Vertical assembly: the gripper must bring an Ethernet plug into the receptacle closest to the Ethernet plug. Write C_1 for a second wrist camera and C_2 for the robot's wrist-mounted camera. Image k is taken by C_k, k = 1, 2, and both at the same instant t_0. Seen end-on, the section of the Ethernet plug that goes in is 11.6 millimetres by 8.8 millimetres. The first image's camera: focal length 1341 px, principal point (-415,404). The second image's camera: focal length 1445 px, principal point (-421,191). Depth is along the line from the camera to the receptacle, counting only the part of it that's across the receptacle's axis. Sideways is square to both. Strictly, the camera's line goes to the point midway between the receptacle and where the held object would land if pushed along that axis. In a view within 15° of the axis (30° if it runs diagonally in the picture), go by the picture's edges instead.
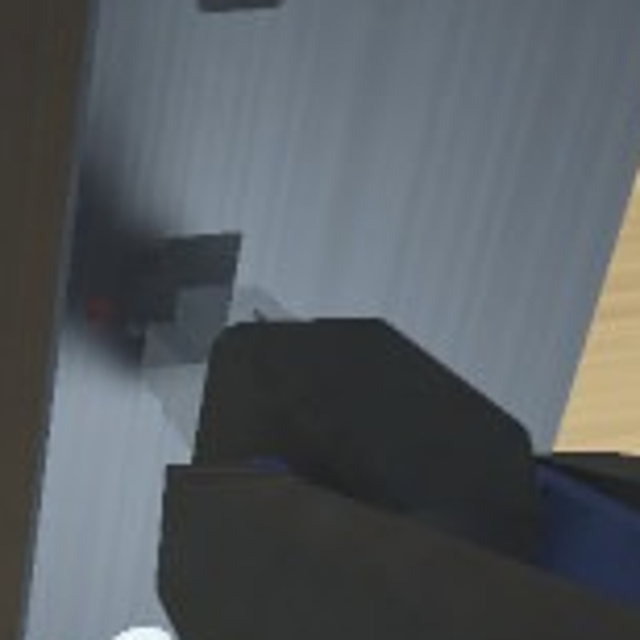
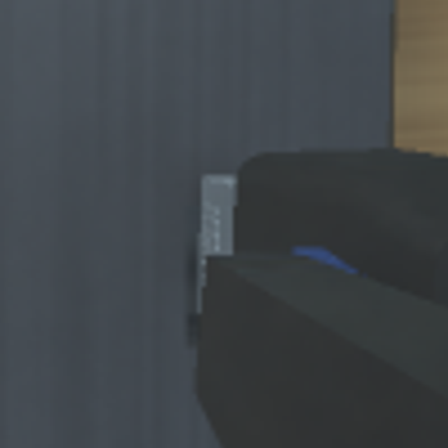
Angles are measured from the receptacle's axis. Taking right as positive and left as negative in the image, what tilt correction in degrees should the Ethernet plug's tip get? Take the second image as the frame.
9°

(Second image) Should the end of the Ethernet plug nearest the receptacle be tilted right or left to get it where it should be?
right

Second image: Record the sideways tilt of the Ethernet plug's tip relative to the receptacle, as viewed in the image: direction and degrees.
Left, 9°

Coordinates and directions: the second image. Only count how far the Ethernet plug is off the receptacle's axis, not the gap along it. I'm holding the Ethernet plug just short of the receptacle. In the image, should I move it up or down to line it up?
down

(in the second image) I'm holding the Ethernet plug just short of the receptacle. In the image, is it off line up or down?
up

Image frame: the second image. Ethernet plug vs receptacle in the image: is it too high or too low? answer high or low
high
